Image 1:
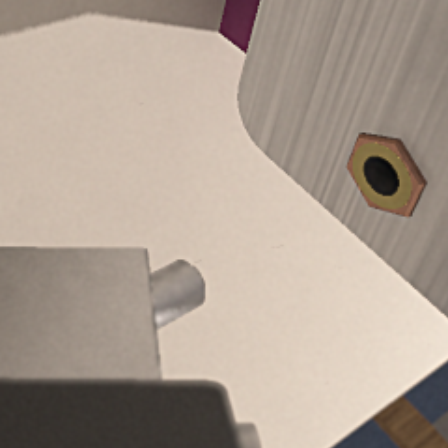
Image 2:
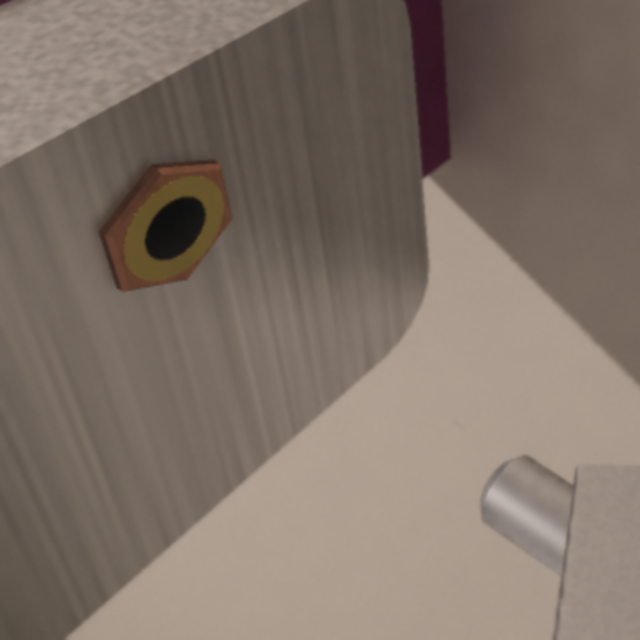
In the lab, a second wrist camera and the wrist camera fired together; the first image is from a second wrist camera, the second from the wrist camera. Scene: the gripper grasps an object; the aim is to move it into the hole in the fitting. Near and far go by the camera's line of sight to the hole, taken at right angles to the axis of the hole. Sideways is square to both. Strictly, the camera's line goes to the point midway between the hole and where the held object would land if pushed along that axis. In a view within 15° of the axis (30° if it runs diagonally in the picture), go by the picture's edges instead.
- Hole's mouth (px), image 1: (381, 175)
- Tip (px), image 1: (194, 279)
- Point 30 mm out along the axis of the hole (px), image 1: (222, 253)
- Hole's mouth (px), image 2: (175, 228)
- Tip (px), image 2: (498, 483)
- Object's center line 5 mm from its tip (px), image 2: (552, 520)
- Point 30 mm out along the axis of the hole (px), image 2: (445, 394)
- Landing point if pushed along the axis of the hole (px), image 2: (154, 263)
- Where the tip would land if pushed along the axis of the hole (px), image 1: (400, 176)
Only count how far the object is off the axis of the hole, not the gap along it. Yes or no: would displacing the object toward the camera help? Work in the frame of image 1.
No
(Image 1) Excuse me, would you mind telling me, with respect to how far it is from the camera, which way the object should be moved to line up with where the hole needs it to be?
Farther from the camera
